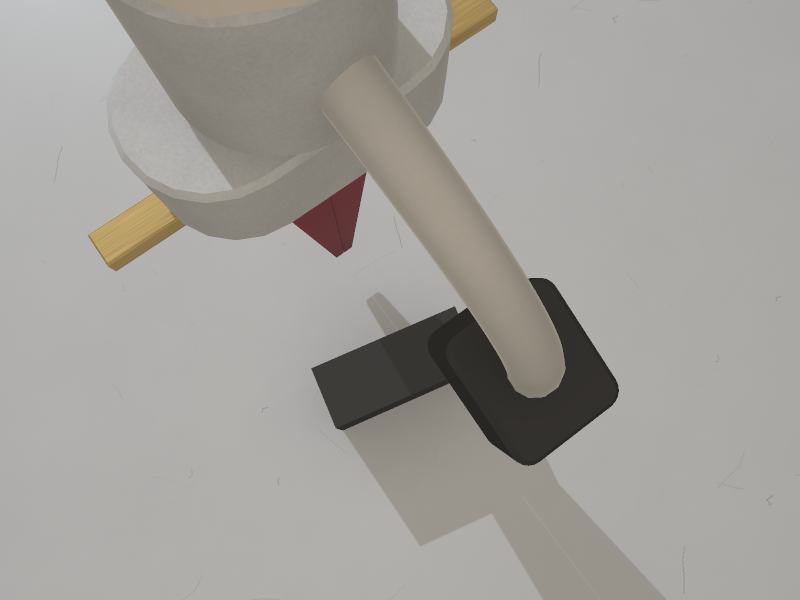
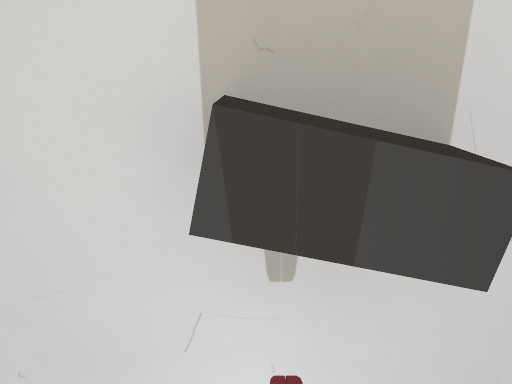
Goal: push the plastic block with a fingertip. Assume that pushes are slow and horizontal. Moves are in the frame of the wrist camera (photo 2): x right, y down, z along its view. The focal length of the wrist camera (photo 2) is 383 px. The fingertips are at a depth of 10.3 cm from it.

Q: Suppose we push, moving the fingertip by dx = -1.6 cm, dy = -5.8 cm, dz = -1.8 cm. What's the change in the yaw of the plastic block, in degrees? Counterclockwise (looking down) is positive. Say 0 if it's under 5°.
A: -24
